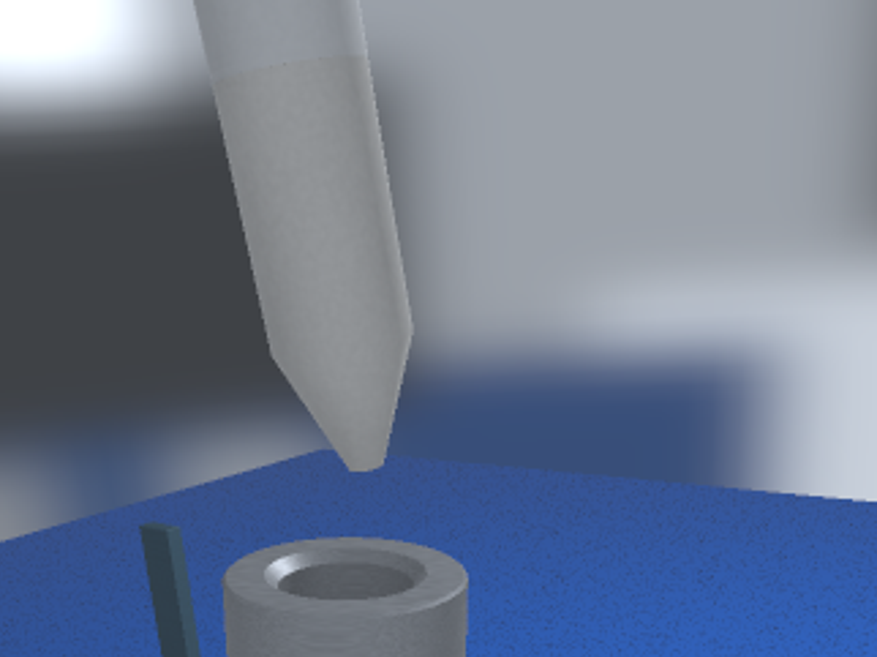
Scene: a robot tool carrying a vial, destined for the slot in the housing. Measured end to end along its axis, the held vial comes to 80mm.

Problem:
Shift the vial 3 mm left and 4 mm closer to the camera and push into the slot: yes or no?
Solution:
No. That move goes the wrong way. Tilt the vial's rear end 10° right, pivoting on its tip. Shift the vial 3 mm left and 4 mm farther from the camera. Then guide it straight in.

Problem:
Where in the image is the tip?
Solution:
[366, 466]

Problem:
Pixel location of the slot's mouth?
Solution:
[346, 572]

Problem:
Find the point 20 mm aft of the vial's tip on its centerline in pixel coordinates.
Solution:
[331, 285]

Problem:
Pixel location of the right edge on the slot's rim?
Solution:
[414, 571]

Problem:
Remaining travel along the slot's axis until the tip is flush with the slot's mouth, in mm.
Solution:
14 mm

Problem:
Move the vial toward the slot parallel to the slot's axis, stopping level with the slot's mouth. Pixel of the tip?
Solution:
[367, 581]

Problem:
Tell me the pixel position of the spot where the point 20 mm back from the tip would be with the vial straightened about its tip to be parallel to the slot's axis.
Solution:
[364, 281]
